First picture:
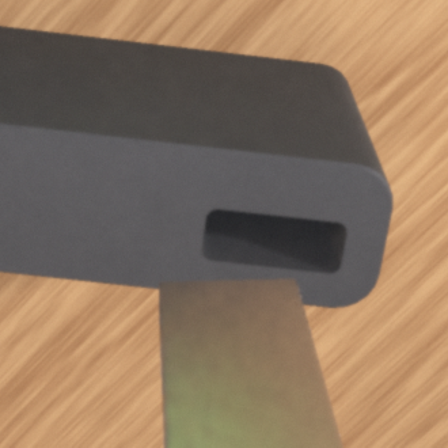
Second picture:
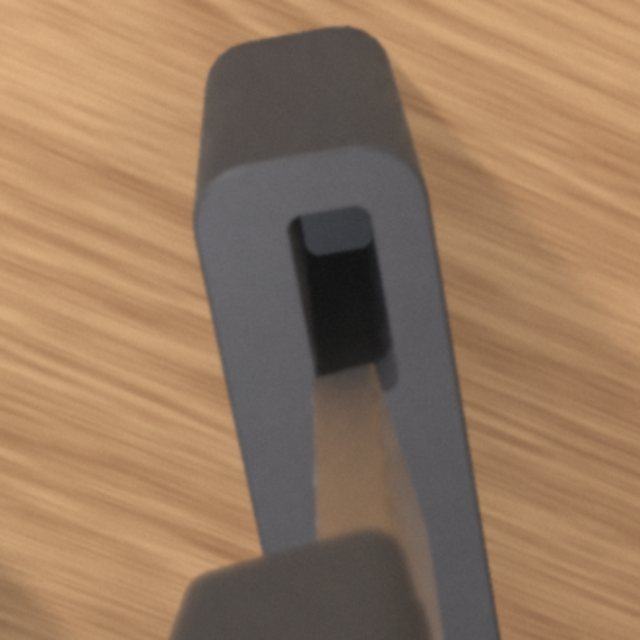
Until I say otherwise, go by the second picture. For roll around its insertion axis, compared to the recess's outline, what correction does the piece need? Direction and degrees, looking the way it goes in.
Clockwise 7°

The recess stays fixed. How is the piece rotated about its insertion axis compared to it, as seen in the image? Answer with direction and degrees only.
counterclockwise 7 degrees

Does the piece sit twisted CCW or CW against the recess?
It sits twisted 7° CCW.

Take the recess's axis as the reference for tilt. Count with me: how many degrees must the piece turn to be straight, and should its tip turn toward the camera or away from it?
2 degrees, toward the camera.

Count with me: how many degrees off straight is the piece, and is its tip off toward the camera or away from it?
2 degrees, away from the camera.

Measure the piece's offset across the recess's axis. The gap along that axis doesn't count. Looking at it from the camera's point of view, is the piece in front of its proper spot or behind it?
behind
